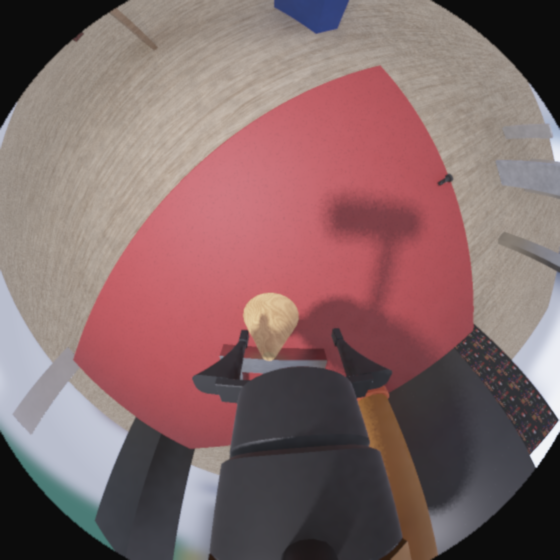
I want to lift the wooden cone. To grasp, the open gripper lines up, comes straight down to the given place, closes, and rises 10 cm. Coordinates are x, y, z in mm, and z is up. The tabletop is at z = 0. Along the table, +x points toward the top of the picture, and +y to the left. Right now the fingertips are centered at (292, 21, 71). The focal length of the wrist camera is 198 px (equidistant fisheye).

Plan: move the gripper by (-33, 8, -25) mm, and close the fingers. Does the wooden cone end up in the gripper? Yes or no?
Yes

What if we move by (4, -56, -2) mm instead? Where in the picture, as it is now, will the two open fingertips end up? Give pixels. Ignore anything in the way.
(314, 328) and (386, 323)

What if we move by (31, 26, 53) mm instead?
(190, 345) and (314, 349)

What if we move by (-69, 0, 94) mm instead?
(246, 465) and (337, 462)
